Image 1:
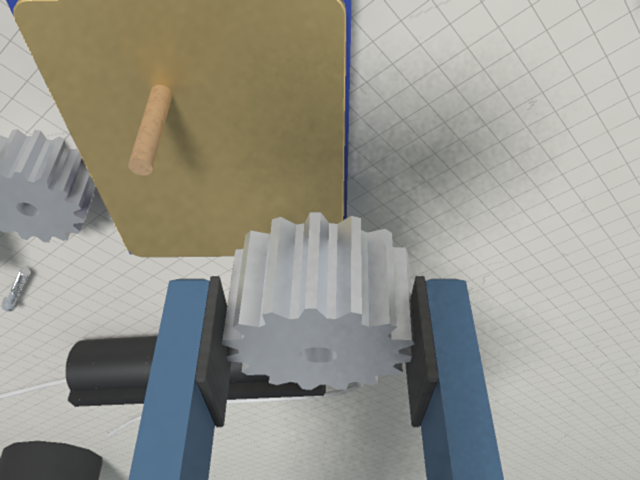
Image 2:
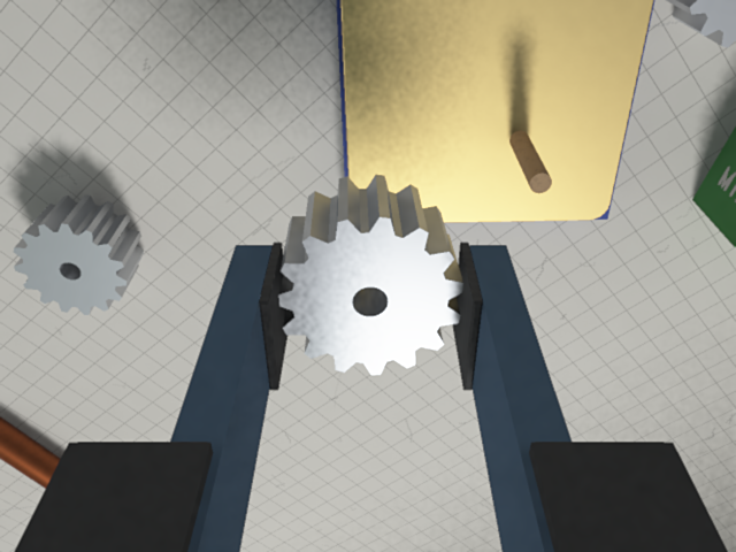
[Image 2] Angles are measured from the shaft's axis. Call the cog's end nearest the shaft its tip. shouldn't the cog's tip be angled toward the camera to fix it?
yes

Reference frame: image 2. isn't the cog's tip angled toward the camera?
no

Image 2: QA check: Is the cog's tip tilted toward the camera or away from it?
The tip is tilted 2° away from the camera.

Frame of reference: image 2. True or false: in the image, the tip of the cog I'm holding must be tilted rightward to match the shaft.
True

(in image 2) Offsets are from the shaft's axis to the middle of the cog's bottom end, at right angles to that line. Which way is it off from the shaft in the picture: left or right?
Left
